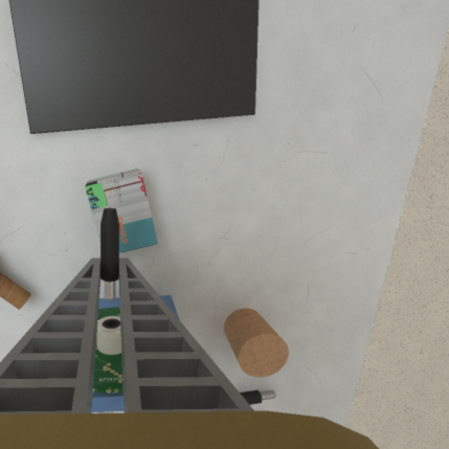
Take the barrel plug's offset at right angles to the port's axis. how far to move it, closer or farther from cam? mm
closer, 6 mm

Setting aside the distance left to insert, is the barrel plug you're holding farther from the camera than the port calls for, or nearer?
Farther

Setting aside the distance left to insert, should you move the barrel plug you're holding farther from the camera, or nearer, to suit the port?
Nearer

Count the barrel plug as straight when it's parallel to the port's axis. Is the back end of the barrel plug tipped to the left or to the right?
right

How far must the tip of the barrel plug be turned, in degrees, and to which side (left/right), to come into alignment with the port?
3 degrees, right

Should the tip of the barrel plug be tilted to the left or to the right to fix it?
The tip should be tilted to the right.
